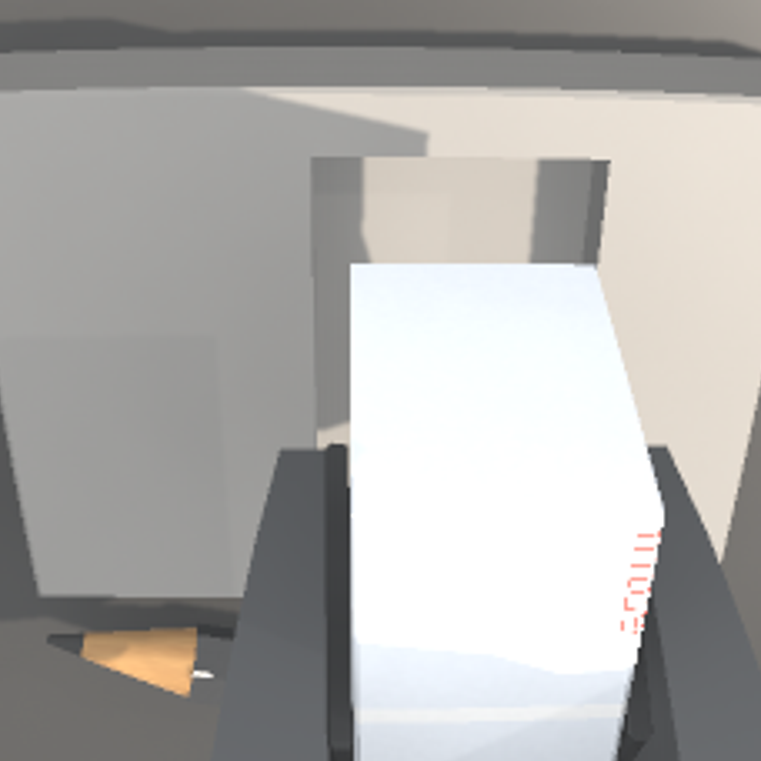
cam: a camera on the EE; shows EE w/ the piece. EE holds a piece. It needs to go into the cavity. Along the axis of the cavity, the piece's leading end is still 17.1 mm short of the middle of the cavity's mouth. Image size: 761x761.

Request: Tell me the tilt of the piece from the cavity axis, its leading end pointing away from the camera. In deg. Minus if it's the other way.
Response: 0
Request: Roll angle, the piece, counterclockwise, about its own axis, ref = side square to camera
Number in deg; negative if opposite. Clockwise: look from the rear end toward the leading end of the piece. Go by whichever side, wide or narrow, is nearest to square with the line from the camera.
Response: -8
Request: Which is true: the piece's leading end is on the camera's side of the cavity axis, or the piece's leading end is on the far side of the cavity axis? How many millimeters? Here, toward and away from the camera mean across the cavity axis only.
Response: camera's side, 3.1 mm
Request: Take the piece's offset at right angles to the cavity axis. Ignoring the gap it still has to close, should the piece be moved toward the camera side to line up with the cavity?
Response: No
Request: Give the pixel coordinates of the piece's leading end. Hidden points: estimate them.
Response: (461, 449)
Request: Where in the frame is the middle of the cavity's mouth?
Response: (451, 365)
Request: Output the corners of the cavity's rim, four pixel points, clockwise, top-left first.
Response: (311, 156), (610, 159), (564, 536), (317, 538)
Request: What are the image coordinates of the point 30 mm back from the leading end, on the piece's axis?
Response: (490, 712)
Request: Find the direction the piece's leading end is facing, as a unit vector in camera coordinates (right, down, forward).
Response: [-0.07, -0.60, 0.80]
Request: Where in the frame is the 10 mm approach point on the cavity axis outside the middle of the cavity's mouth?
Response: (458, 427)
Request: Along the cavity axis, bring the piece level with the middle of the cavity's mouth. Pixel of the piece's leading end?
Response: (448, 339)
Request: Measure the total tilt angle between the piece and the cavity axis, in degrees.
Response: 0°
